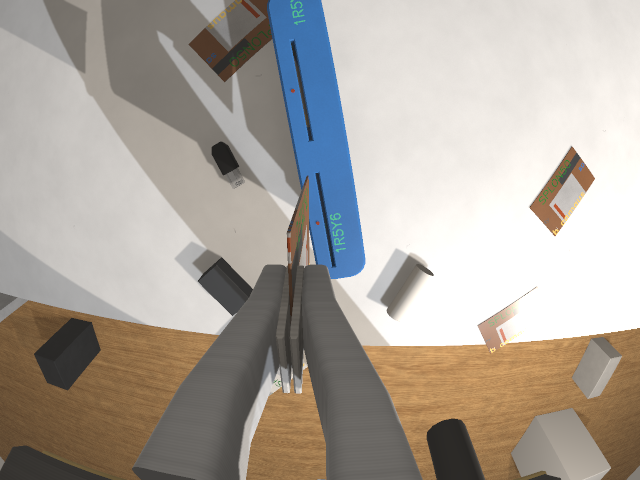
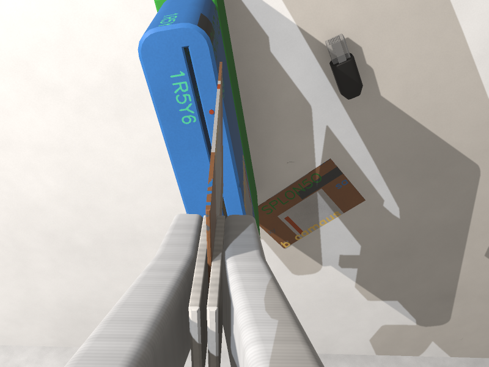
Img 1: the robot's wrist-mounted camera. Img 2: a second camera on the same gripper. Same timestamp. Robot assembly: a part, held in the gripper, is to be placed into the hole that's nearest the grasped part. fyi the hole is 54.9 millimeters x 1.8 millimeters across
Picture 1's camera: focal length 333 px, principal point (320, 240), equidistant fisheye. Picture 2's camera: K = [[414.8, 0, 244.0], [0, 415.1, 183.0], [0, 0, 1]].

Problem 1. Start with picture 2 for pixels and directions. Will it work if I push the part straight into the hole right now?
Not yet. Turn the part 10 deg anticlockwise, as seen from its tail end. Shift the part 0.9 cm to the left. Then slide it straight in.
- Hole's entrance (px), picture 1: (325, 221)
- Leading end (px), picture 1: (308, 227)
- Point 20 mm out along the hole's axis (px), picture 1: (325, 233)
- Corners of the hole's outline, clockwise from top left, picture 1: (315, 174), (318, 173), (334, 265), (331, 265)
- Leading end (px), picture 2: (221, 129)
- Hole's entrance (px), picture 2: (201, 113)
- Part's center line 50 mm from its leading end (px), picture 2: (217, 206)
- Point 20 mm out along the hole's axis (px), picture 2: (197, 136)
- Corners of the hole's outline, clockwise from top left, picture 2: (183, 49), (188, 49), (215, 166), (211, 167)
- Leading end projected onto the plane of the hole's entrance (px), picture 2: (222, 115)
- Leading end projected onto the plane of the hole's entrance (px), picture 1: (309, 220)
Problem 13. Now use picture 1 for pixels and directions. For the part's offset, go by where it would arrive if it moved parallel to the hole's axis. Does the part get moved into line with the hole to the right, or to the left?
right
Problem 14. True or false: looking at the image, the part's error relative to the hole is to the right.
False
